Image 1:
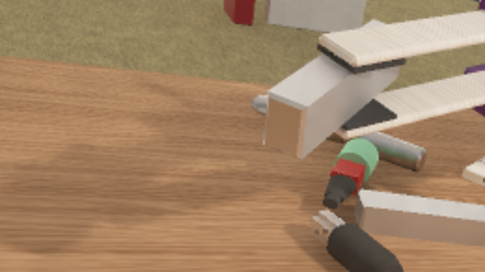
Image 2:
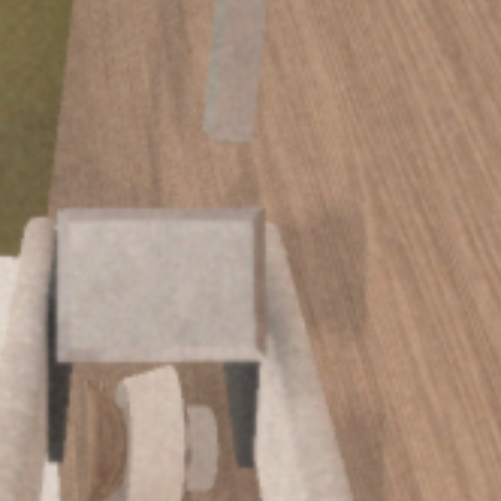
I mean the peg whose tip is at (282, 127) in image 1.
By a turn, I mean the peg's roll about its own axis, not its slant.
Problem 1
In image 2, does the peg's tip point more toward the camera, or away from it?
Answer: Away
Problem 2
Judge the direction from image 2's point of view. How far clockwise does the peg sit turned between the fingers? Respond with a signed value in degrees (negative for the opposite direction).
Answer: -2
